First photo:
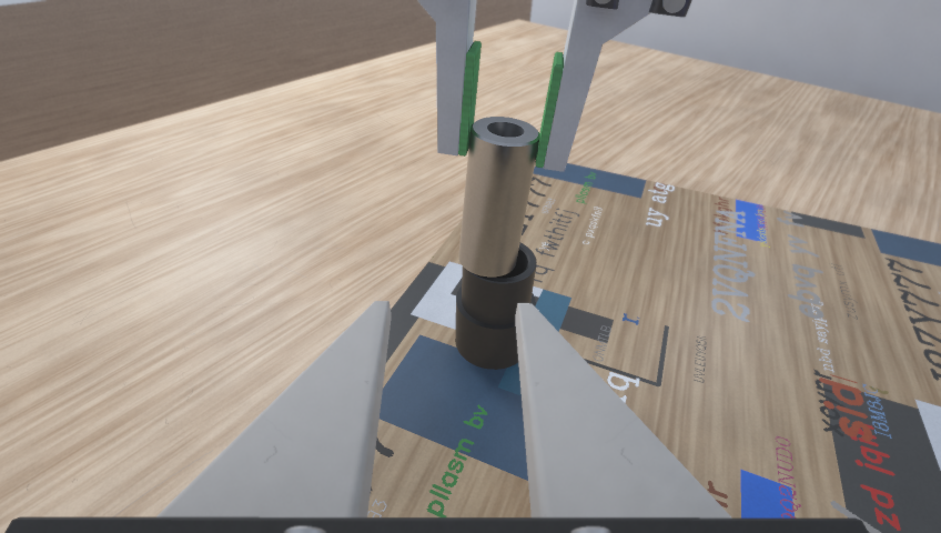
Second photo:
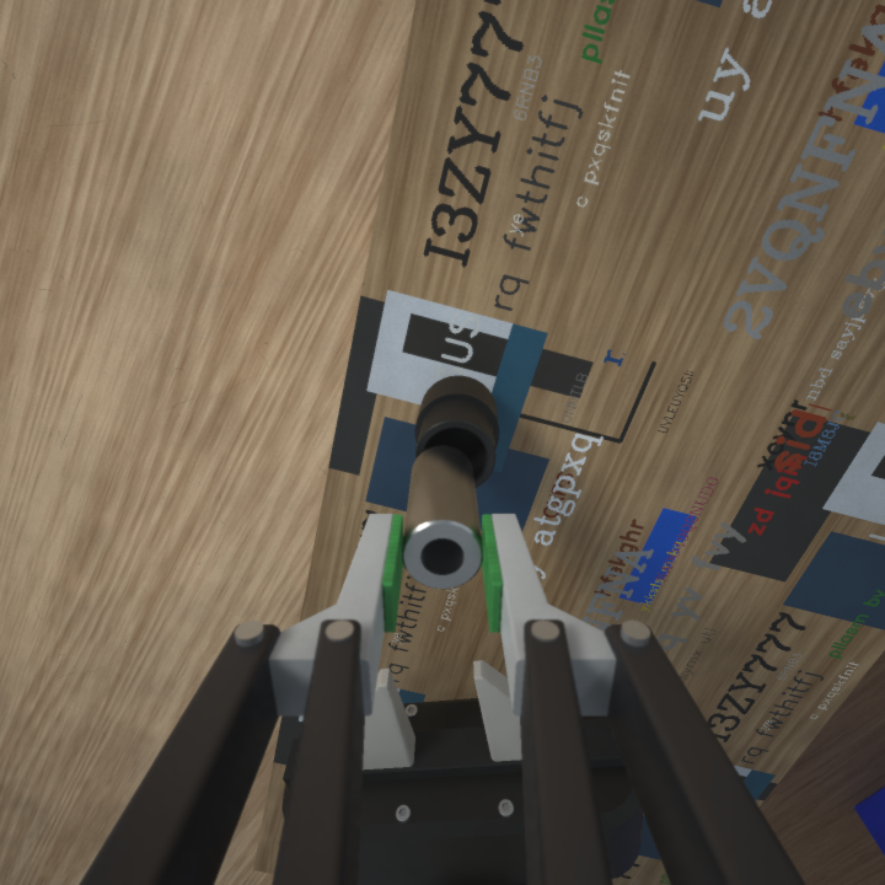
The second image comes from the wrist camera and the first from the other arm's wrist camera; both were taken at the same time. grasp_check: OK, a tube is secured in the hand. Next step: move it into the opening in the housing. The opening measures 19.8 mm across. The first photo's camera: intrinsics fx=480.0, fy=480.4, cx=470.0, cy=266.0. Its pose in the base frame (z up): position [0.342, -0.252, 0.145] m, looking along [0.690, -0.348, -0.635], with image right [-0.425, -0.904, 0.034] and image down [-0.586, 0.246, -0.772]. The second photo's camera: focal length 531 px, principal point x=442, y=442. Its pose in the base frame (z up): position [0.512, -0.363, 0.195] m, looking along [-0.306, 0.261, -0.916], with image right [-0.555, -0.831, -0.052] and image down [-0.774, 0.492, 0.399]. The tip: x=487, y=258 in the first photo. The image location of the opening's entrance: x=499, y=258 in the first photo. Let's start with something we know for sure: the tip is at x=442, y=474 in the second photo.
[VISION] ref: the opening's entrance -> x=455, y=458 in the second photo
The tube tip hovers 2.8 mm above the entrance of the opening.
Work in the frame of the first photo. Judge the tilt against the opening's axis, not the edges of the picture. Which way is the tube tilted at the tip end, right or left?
Left

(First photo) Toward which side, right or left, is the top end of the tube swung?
right

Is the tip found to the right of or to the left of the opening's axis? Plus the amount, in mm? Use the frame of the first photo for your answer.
Left, 4.2 mm

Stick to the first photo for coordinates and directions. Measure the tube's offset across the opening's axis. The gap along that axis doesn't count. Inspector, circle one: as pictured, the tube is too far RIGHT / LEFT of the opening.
Left

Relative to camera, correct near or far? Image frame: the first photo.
Far

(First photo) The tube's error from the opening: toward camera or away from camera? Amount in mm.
Toward camera, 4.1 mm.

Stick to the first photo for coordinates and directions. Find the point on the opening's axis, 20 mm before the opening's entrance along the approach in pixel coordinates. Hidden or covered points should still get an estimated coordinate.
x=504, y=209

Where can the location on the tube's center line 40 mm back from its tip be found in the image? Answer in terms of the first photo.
x=503, y=147

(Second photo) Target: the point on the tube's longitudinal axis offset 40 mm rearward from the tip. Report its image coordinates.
x=442, y=544

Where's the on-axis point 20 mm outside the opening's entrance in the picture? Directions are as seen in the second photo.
x=453, y=488

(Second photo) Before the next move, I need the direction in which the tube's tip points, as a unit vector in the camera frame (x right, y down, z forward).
[0.00, -0.38, 0.93]

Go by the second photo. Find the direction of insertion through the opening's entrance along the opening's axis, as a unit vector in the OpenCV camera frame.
[0.05, -0.40, 0.92]

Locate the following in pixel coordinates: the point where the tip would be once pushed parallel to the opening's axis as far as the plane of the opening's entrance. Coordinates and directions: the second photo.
x=442, y=470

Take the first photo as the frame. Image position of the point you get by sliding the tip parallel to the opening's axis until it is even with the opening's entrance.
x=487, y=264

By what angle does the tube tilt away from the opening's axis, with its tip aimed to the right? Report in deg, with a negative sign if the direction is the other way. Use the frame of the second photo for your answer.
-2.9

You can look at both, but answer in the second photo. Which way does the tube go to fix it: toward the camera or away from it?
Toward the camera, 4.7 mm.
